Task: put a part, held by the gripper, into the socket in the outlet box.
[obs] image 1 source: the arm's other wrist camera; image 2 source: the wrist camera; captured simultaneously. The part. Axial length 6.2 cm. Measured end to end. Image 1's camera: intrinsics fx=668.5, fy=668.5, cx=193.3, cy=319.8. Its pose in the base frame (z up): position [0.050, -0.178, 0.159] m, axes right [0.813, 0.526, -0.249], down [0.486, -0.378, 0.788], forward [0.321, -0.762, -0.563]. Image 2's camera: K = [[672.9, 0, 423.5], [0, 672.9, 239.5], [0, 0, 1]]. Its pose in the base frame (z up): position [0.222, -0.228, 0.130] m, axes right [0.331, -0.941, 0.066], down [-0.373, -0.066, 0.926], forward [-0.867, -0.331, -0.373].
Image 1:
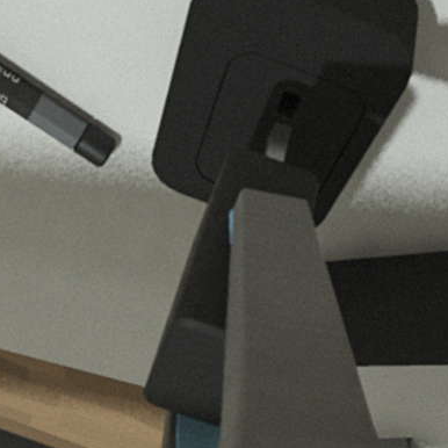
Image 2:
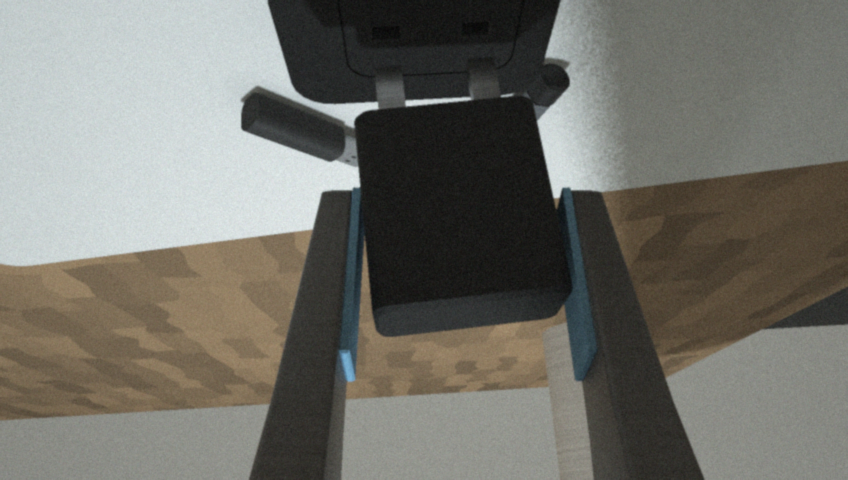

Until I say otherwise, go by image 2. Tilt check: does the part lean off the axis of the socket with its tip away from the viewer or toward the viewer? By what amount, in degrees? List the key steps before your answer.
Tip at (433, 66)
50 mm back along its center line: (463, 261)
If it were straight, that would be at (450, 263)
The difference has a component of 0.4 px toward the viewer
At about 1.61 px/mm, that's 0.4 / 1.61 = 0.2 mm
Its tail end leans asin(0.2 / 50) = 0° that way
Answer: 0°

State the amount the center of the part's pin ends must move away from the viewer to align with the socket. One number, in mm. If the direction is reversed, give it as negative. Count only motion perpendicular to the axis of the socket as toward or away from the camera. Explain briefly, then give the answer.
Image 2: tip at (433, 66), socket at (431, 32)
Image 1: tip at (265, 164), socket at (273, 140)
Let g be the gap along the axis, d the offset away from image 2's camera, and s the offset to the right in image 2
s ≈ -0.1 mm
In image 2 it looks 7.8 mm out along the axis: 0.78 g + 0.63 d = 7.8
In image 1 it looks -0.3 mm across the axis (right is positive): -1.0 d - 0.04 s = -0.3
Solving: g = 9.8 mm, d = 0.3 mm
Answer: -0.3

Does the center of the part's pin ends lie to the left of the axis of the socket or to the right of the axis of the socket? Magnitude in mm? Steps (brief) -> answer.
Tip at (433, 66), socket at (431, 32)
Gap along the axis ≈ 9.8 mm
Pushed straight in, it lands at (430, 33)
Its miss has a component of 0.5 px to the left
Scale that way ≈ 4.11 px/mm
Offset = 0.5 / 4.11 = 0.1 mm
Answer: Left, 0.1 mm

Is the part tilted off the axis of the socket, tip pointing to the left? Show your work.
Tip at (433, 66)
50 mm back along its center line: (463, 261)
If it were straight, that would be at (450, 263)
The difference has a component of 13.1 px to the right
At about 4.76 px/mm, that's 13.1 / 4.76 = 2.8 mm
Its tail end leans asin(2.8 / 50) = 3° that way, so its tip points to the left
Answer: Yes
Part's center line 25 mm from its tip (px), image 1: (243, 241)
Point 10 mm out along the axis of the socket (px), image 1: (266, 165)
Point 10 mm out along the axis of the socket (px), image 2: (434, 66)
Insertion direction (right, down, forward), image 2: [-0.07, -0.93, 0.37]
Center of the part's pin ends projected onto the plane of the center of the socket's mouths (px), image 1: (272, 139)

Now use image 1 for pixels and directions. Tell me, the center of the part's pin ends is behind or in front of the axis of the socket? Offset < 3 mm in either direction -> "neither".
neither
